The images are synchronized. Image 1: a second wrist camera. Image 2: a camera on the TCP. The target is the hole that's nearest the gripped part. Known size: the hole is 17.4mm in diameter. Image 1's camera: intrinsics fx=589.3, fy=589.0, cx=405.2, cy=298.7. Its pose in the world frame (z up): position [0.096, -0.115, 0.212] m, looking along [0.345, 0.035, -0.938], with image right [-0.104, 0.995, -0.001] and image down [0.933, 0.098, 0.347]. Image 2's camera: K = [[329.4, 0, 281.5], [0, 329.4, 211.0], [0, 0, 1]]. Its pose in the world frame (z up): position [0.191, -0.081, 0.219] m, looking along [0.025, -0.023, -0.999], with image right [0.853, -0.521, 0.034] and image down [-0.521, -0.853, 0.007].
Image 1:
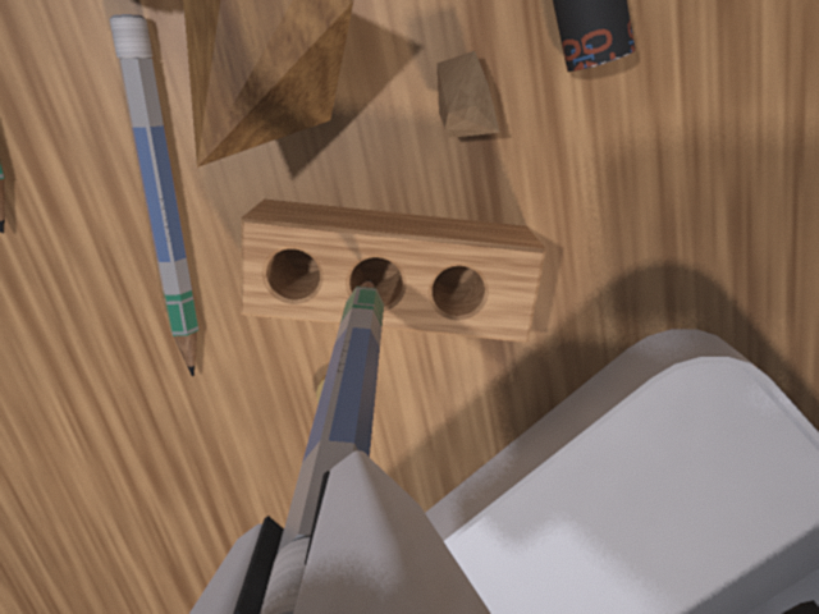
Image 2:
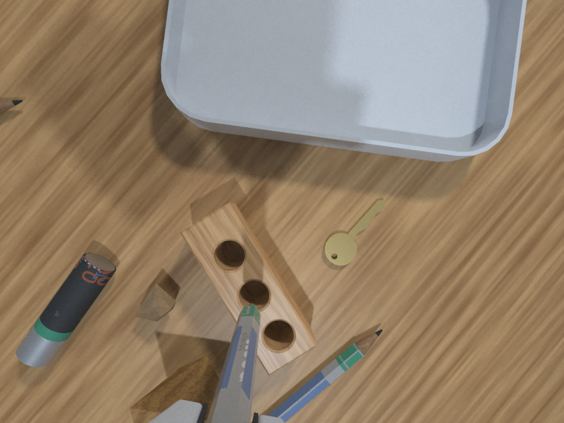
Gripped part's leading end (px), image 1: (369, 281)
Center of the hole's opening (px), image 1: (375, 284)
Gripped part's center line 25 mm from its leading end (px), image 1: (363, 310)
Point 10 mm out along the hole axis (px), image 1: (374, 294)
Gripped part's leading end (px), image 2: (252, 303)
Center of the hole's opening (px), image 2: (254, 296)
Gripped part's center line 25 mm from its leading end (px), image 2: (249, 318)
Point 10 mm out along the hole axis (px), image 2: (253, 301)
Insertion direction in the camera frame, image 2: [-0.03, -0.01, 1.00]
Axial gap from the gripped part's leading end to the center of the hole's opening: 4.6 mm
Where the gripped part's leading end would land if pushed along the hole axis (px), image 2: (252, 301)
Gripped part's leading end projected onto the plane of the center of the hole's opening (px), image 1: (370, 276)
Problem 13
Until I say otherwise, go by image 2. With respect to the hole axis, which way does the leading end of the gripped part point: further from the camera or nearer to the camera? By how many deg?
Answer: 0°
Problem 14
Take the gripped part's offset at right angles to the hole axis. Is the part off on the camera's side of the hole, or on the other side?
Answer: the other side
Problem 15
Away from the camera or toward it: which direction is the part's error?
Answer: Away from the camera.
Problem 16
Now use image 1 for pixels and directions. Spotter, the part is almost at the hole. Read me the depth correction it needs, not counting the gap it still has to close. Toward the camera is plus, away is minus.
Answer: -2.1 mm
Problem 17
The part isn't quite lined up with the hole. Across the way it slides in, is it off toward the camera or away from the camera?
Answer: toward
